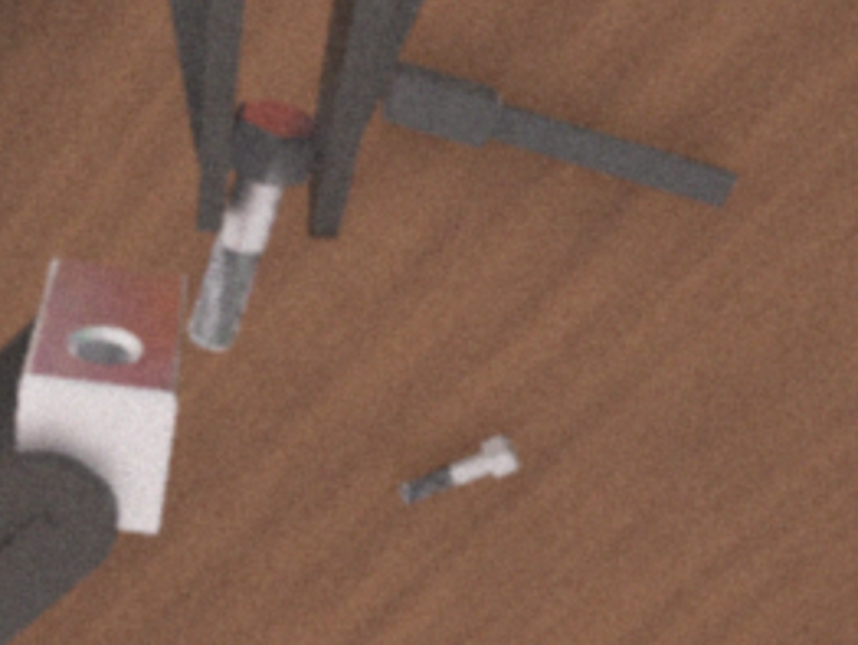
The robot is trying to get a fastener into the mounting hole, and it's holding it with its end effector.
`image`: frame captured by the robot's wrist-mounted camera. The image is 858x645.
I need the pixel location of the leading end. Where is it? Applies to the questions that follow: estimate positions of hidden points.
(210, 336)

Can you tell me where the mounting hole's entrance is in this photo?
(104, 345)

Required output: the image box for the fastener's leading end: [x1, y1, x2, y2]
[188, 322, 233, 350]

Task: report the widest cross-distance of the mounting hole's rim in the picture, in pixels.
58

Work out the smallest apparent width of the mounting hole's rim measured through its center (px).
28

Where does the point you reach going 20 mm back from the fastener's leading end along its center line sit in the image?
(254, 197)

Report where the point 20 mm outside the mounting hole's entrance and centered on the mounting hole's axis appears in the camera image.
(120, 199)

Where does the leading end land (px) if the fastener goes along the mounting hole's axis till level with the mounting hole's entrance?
(207, 358)

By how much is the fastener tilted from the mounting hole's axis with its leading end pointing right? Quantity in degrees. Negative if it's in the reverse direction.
-7

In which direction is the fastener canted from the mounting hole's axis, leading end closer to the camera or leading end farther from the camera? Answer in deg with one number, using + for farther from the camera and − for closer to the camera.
5
